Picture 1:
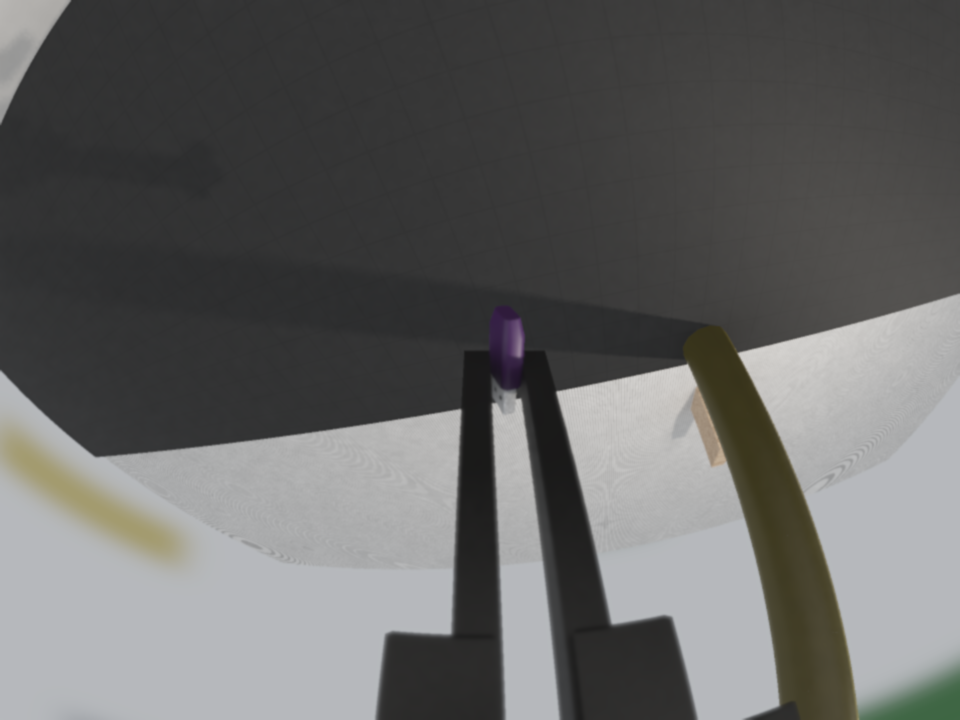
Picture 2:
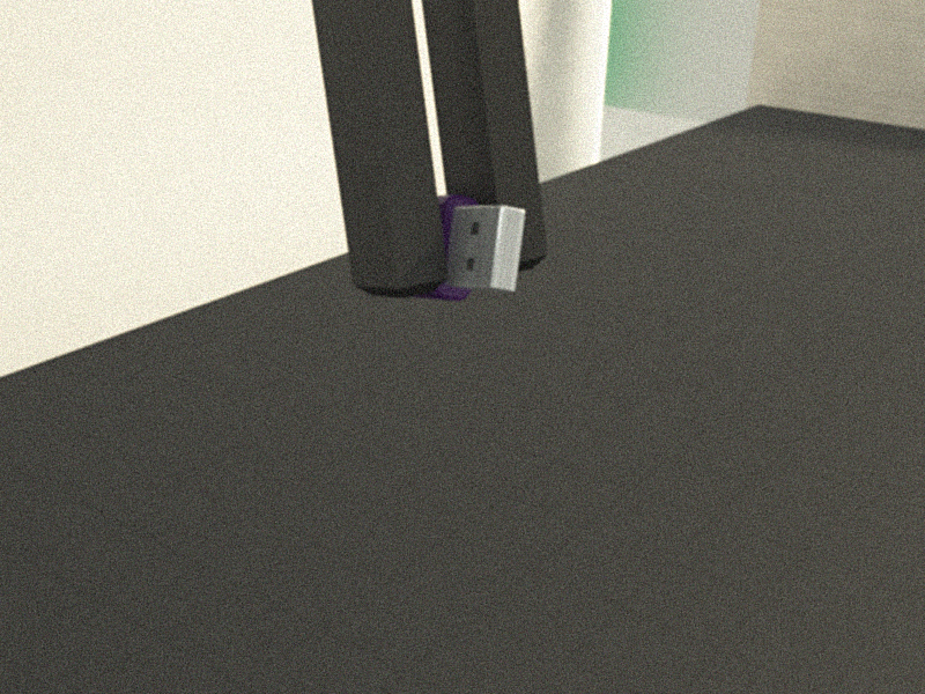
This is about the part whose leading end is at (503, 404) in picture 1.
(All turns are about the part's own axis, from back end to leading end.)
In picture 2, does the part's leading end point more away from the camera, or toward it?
toward
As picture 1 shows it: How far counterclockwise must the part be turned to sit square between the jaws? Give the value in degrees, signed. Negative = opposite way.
-18
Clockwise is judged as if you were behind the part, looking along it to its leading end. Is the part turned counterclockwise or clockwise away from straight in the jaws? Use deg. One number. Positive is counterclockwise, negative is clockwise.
18
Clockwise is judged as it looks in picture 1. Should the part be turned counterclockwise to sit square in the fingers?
no
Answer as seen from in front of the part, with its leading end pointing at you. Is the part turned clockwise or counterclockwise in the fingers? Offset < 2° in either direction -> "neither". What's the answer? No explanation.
clockwise
